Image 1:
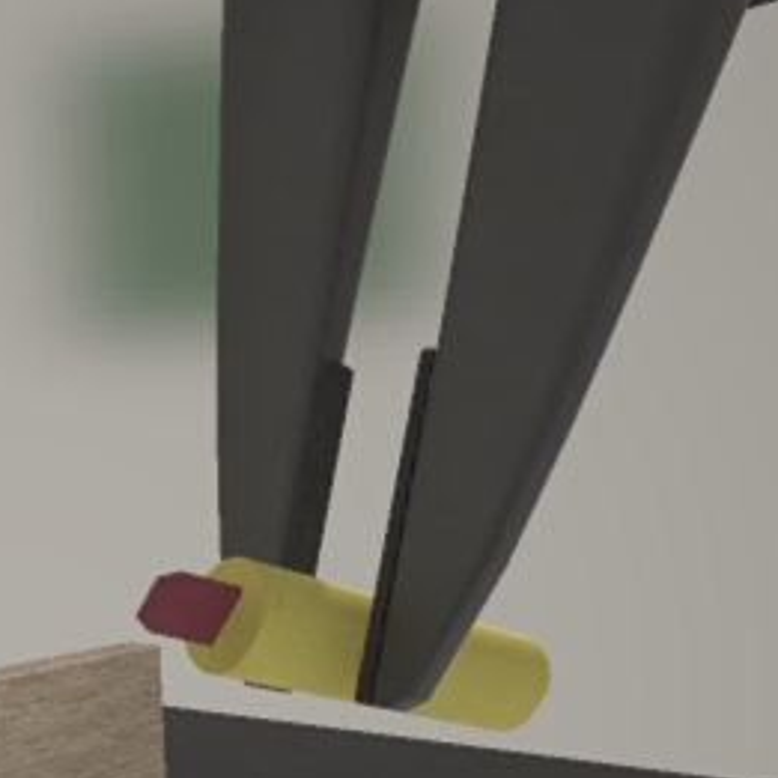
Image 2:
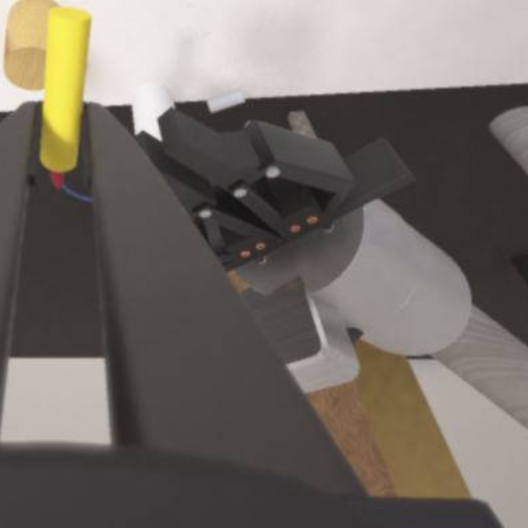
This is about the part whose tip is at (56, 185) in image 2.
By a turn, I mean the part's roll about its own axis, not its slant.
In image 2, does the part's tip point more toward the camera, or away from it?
Away
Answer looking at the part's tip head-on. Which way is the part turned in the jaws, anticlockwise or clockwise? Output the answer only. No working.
Clockwise
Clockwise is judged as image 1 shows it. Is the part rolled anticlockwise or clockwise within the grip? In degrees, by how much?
Clockwise, 28°
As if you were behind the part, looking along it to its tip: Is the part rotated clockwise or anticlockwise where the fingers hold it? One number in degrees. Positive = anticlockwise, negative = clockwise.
28
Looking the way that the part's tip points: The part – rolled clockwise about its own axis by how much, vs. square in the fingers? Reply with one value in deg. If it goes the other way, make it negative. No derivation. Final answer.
-28
